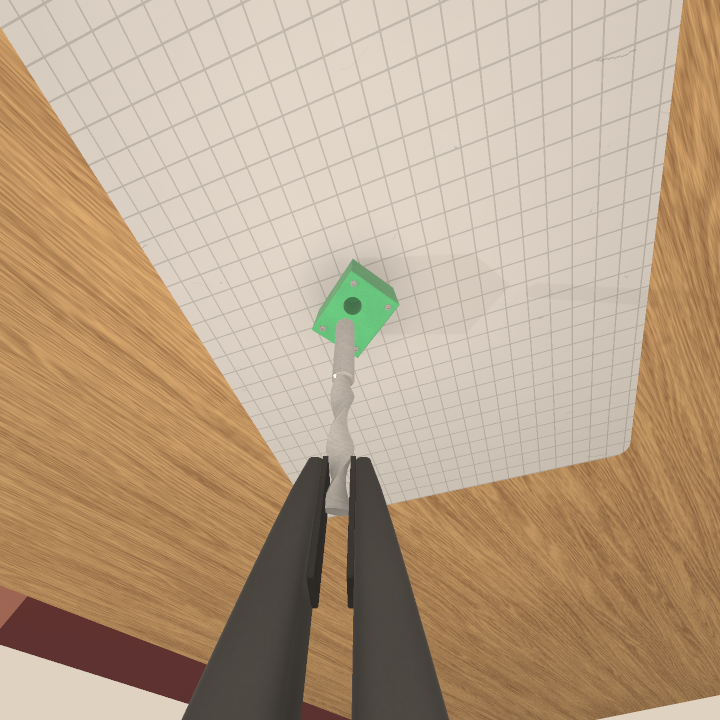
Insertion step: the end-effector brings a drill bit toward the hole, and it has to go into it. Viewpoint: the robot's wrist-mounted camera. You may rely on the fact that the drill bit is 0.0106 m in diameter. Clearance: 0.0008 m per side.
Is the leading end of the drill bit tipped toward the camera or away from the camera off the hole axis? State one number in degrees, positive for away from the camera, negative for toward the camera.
-10.7
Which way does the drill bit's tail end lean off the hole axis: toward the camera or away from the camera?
Away
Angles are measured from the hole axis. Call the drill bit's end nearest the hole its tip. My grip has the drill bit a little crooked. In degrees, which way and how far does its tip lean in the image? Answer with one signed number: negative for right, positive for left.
2.0°
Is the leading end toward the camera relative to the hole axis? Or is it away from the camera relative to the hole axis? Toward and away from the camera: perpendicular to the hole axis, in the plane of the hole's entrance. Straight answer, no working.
Away
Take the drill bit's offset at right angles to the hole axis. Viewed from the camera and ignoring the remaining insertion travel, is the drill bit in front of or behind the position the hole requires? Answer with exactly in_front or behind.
behind
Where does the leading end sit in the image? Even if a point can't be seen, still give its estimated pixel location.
(345, 325)
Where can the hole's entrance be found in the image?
(352, 306)
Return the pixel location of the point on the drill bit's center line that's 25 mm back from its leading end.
(344, 351)
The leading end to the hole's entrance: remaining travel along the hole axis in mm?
23.1 mm
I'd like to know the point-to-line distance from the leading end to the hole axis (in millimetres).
5.7 mm
